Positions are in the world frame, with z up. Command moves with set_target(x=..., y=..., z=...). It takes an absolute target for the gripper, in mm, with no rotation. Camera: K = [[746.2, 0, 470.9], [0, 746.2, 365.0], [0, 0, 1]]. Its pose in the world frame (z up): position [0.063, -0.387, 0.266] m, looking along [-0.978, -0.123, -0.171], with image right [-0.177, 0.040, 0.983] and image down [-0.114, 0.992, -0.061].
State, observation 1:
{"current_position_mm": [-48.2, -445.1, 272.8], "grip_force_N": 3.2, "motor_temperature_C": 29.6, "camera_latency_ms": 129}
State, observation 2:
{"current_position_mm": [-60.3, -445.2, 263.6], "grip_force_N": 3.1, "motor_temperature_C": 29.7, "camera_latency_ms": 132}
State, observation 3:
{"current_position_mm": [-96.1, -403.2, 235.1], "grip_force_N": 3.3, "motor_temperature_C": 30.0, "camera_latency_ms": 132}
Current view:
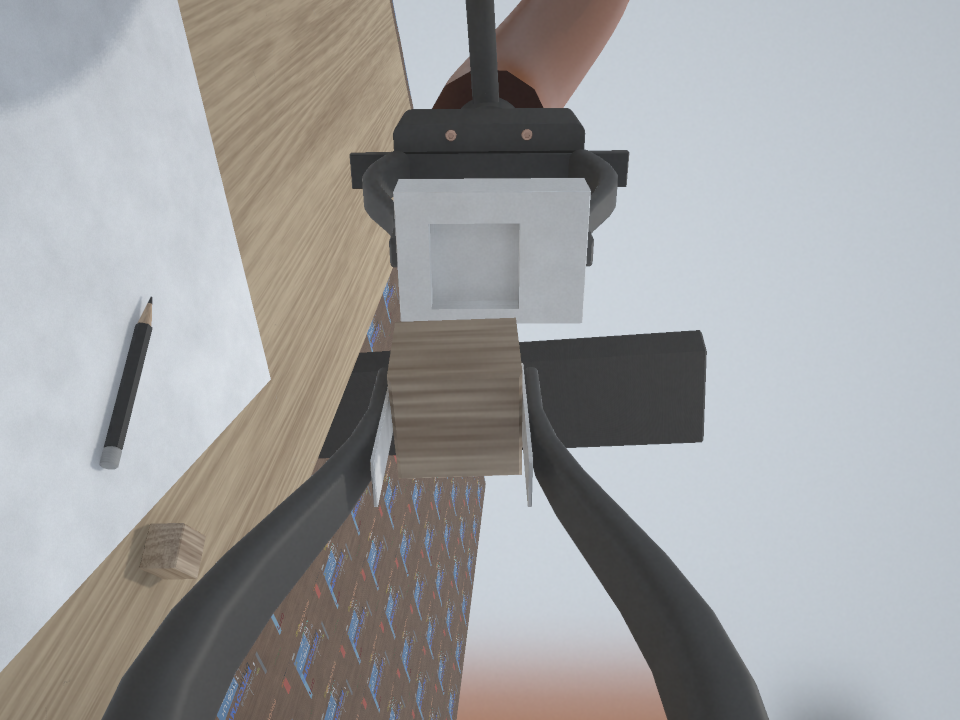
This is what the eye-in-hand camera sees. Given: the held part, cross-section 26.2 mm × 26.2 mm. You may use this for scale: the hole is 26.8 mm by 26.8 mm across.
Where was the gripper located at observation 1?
[-48.2, -445.1, 272.8]
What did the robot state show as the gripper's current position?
[-96.1, -403.2, 235.1]
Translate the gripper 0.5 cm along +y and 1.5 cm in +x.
set_target(x=-81.1, y=-398.2, z=235.1)
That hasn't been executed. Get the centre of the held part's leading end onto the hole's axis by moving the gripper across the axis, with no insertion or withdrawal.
set_target(x=-95.5, y=-404.8, z=238.4)
